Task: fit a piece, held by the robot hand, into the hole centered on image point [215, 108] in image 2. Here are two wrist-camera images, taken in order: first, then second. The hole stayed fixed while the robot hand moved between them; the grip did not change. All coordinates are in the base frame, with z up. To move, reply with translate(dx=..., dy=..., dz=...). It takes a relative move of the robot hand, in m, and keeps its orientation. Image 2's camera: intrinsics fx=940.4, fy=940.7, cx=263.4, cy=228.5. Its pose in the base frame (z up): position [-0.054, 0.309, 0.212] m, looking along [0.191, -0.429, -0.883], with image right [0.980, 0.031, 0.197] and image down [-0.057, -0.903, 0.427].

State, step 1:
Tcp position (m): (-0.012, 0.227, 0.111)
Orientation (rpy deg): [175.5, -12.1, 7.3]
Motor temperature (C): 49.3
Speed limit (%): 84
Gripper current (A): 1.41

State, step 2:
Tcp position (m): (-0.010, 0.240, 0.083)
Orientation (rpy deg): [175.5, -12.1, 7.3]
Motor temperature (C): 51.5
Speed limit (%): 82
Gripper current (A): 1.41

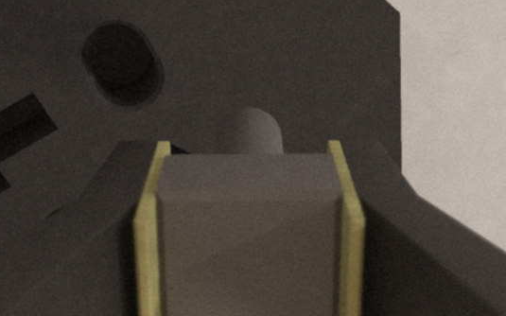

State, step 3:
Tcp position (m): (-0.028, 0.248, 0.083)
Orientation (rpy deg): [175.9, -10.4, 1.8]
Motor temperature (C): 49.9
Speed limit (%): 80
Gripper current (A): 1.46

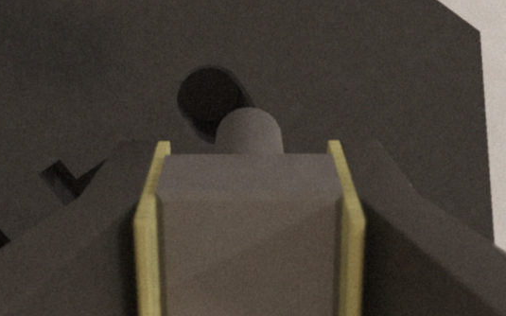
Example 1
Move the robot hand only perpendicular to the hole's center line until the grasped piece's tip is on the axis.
translate(dx=-0.001, dy=-0.002, dz=0.000)
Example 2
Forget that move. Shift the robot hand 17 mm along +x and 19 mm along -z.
translate(dx=0.017, dy=0.000, dz=-0.019)
